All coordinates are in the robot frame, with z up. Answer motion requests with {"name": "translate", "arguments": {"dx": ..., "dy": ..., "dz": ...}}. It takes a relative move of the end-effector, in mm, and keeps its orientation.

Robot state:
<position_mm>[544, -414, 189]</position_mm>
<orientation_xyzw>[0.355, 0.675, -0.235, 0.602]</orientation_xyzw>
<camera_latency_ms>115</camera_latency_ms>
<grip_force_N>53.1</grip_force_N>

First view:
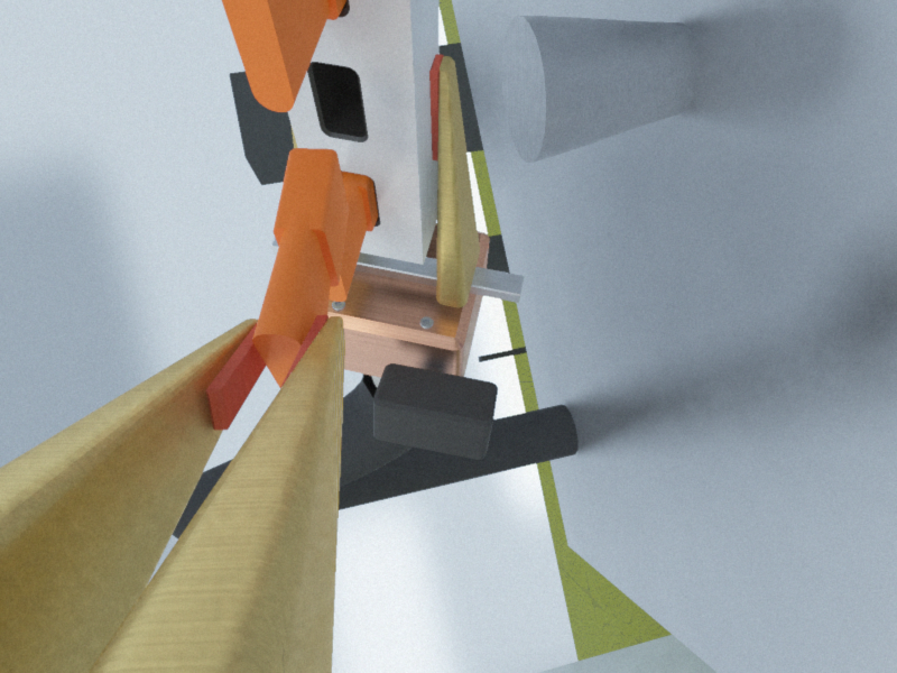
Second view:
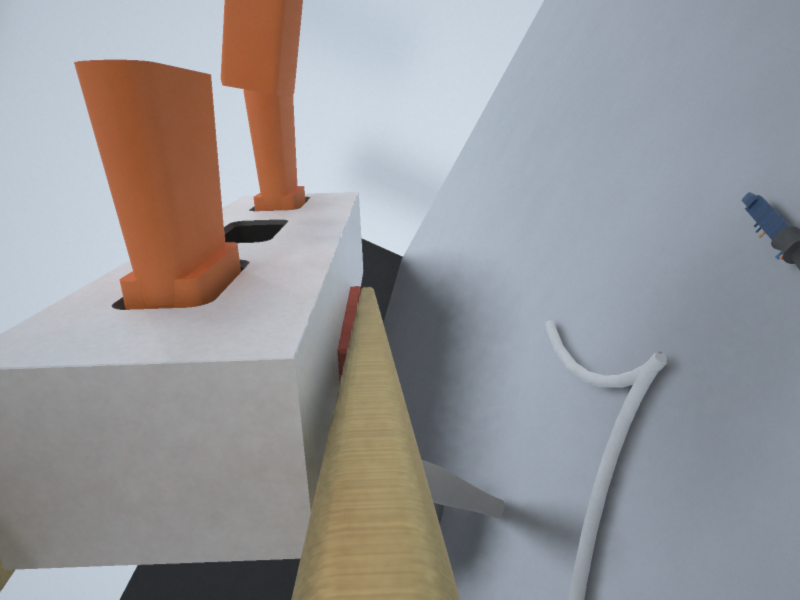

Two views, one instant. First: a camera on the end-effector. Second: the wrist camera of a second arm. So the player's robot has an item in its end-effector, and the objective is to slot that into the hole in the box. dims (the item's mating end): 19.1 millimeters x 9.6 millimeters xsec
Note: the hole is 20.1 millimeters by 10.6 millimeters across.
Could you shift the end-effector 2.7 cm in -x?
{"name": "translate", "arguments": {"dx": -27, "dy": 0, "dz": 0}}
